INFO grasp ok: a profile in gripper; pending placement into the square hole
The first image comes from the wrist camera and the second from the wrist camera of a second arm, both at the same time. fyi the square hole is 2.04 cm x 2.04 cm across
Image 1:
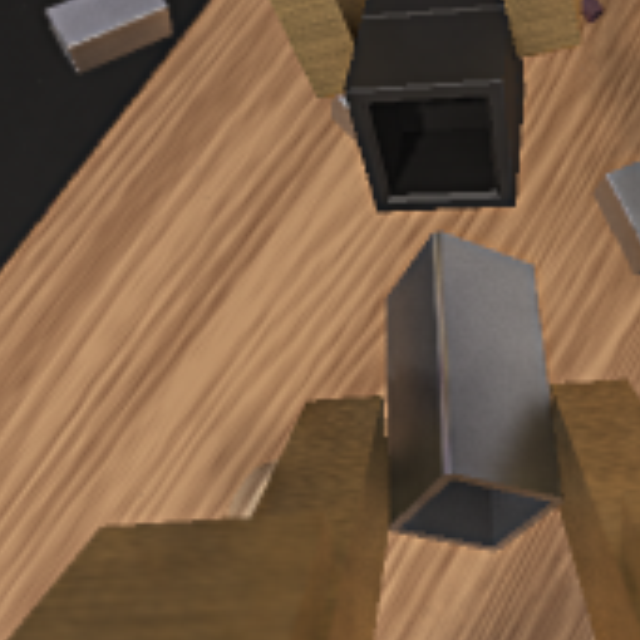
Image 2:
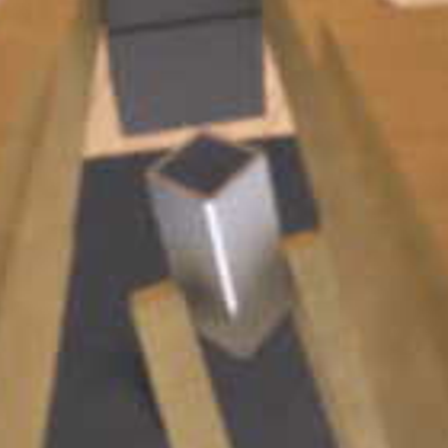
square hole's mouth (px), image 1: [434, 152]
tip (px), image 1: [458, 284]
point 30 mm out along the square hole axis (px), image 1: [415, 274]
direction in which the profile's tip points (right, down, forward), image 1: [-0.05, -0.86, 0.51]
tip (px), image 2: [204, 163]
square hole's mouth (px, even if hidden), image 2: [182, 94]
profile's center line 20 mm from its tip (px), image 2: [220, 232]
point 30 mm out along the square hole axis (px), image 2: [191, 218]
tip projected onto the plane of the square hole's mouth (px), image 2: [198, 69]
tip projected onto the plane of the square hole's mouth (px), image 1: [469, 193]
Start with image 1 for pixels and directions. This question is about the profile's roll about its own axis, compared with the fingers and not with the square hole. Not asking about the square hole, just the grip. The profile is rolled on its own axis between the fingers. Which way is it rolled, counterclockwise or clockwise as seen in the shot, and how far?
Clockwise, 32°
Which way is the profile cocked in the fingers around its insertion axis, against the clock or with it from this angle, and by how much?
With the clock, 32°
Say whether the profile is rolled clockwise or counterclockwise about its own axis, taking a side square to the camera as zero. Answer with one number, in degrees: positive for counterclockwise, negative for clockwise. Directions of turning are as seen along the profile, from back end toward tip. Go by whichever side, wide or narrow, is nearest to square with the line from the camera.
-32
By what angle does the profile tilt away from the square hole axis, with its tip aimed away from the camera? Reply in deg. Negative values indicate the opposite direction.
-1
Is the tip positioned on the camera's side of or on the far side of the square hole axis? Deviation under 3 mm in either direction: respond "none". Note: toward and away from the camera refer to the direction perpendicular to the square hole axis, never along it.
far side
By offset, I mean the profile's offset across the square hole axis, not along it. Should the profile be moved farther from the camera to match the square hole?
No
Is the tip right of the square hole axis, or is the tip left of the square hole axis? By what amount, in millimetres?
7.5 mm right
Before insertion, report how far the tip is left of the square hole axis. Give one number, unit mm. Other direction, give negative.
-7.5
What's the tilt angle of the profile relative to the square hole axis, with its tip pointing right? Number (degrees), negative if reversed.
-8
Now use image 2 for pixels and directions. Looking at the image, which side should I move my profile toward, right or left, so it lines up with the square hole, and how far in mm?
Left, 3.7 mm
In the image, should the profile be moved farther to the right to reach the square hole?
No
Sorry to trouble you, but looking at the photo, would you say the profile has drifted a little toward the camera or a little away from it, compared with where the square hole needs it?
away
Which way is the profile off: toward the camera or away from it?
Away from the camera, 10.4 mm.
